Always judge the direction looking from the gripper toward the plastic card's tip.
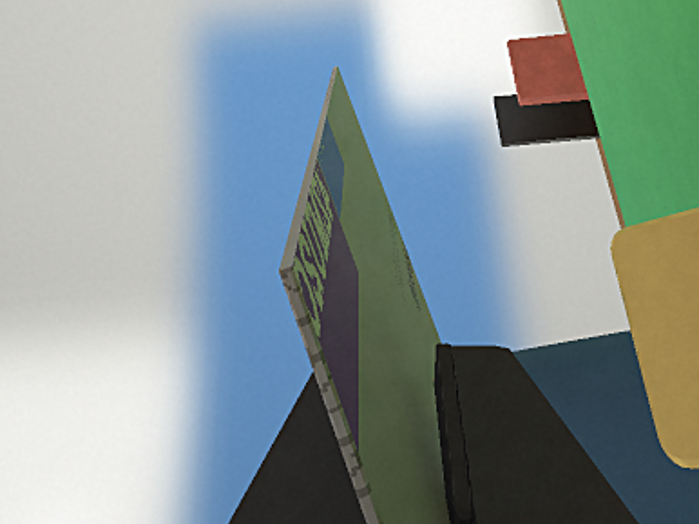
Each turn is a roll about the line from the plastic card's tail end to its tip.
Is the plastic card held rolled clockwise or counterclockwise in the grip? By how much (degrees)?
counterclockwise, 21 degrees
